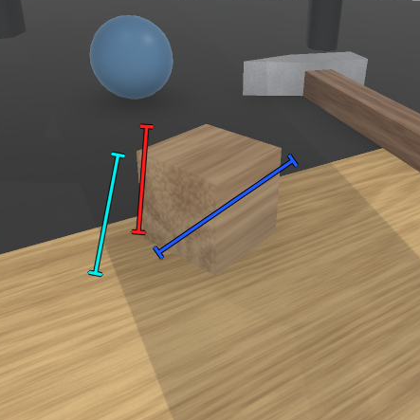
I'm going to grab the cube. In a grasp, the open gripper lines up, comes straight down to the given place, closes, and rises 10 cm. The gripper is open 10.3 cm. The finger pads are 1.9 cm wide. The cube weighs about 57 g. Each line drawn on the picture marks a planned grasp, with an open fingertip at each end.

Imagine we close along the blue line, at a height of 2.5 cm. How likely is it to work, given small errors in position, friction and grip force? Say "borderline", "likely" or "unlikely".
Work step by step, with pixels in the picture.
Open fingertips: [158, 252] and [292, 160]
Way in: clear.
The fingers overlap it by 2.0 cm from their tips.
Width at the pads: 4.5 cm
Once gripped, the pads press on it head-on.
Weight: about 57 g
Center of mass: [210, 194], 1.7 cm horizontally from the middle of where it's gripped
The pads can hold that.
Answer: likely
